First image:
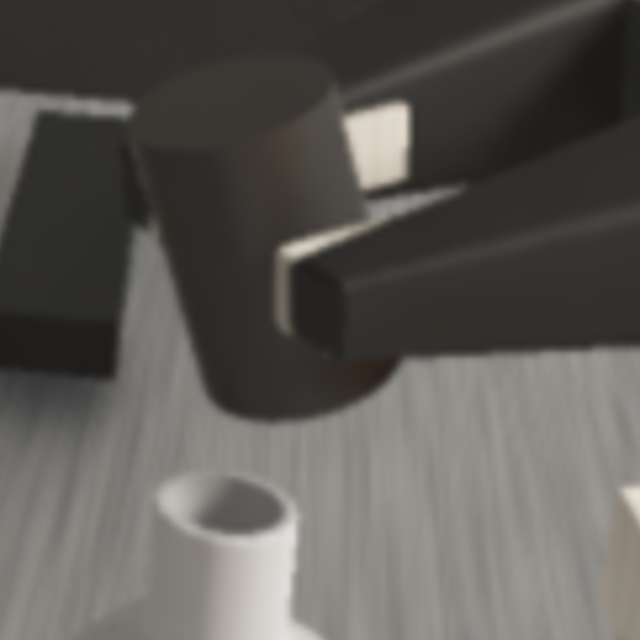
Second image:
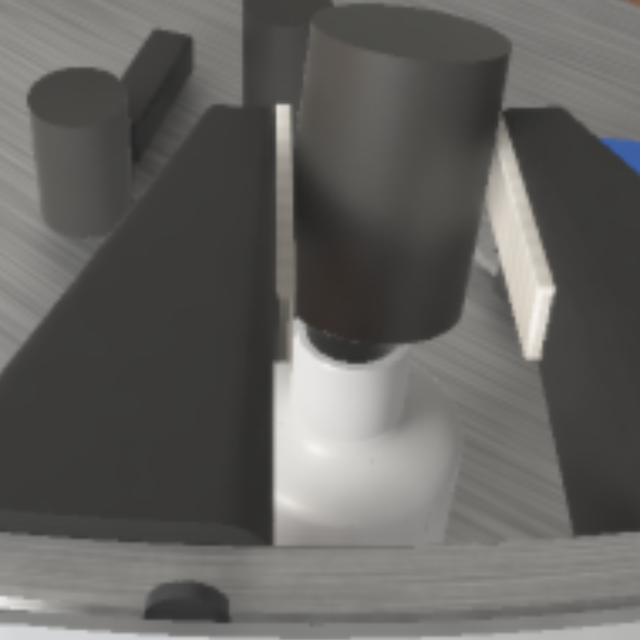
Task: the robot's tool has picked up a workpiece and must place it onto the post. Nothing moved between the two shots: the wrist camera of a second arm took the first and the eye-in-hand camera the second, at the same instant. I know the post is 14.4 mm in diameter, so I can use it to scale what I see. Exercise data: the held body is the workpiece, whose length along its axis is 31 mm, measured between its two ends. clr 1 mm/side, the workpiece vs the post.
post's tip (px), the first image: (225, 504)
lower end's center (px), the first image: (302, 367)
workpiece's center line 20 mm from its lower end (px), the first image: (254, 195)
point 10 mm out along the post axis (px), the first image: (233, 415)
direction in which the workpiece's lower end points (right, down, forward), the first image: [0.30, 0.90, 0.31]
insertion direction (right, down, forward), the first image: [-0.04, 0.96, 0.28]
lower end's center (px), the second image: (368, 298)
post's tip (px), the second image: (354, 327)
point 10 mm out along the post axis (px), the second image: (360, 269)
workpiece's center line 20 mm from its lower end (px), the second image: (396, 128)
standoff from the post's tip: 13.7 mm
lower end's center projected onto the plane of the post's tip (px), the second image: (360, 378)
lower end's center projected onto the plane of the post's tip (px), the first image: (290, 488)
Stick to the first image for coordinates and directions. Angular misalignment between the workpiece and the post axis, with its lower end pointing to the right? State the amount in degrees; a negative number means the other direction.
+18
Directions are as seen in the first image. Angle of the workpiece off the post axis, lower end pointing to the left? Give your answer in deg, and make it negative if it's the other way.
-18
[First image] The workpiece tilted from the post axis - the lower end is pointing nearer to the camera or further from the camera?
further
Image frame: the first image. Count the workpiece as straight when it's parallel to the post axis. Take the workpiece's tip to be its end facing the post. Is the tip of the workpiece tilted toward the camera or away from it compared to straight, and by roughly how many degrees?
Away from the camera, 7°
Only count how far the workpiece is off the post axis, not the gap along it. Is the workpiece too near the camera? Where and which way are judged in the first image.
No
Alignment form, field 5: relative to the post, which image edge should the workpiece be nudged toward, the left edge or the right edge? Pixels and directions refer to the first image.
Left edge
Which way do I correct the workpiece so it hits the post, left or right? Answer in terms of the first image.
left
